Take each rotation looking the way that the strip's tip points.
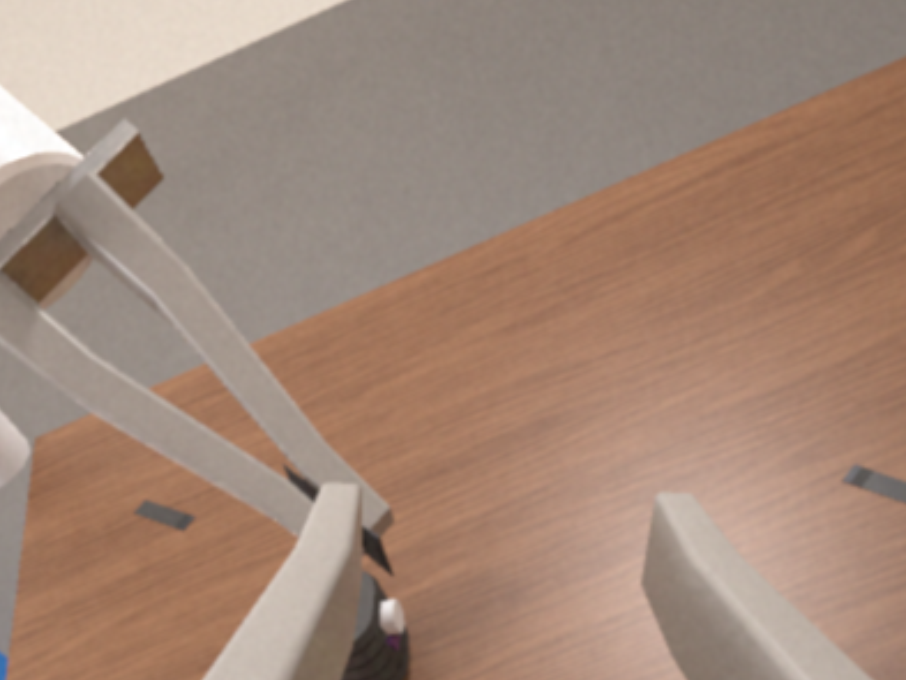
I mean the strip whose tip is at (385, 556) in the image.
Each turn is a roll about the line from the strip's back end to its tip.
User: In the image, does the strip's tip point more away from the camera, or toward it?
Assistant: Toward
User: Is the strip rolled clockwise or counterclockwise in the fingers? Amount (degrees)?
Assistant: Counterclockwise, 20 degrees
